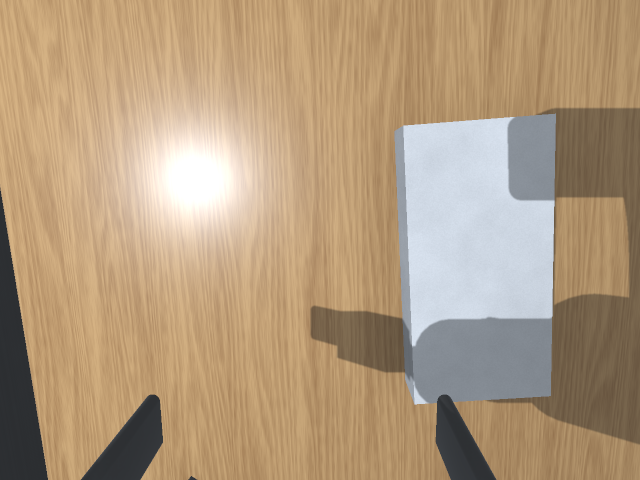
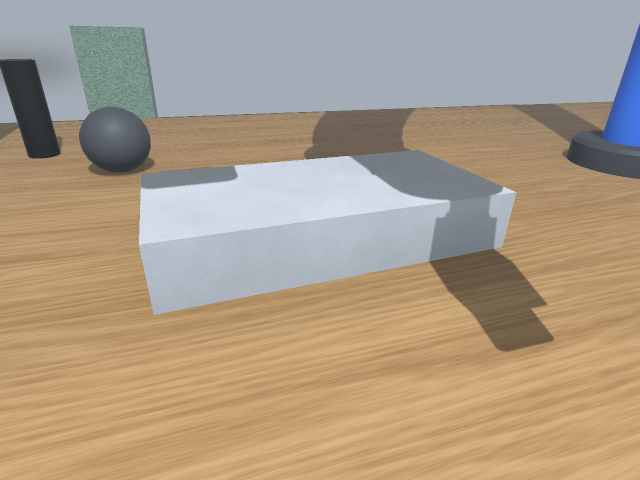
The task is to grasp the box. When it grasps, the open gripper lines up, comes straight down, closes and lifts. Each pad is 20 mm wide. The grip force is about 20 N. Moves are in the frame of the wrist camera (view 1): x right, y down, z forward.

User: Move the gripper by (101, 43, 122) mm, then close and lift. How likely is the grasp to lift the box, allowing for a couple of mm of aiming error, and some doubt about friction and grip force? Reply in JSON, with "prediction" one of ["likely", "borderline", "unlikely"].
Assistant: {"prediction": "unlikely"}

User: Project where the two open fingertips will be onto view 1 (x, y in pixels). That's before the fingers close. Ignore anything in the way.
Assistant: (390, 402) and (537, 402)

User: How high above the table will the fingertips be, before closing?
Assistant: 13 mm

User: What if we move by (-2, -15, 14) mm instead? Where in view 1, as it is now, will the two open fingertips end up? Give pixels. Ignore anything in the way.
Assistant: (172, 365) and (421, 364)

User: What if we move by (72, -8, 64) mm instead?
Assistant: (354, 347) and (542, 347)

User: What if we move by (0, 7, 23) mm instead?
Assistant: (184, 412) and (419, 412)

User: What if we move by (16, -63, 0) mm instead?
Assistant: (208, 239) and (481, 238)

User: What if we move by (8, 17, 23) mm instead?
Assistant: (203, 437) and (438, 437)

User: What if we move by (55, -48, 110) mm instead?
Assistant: (320, 263) and (474, 262)
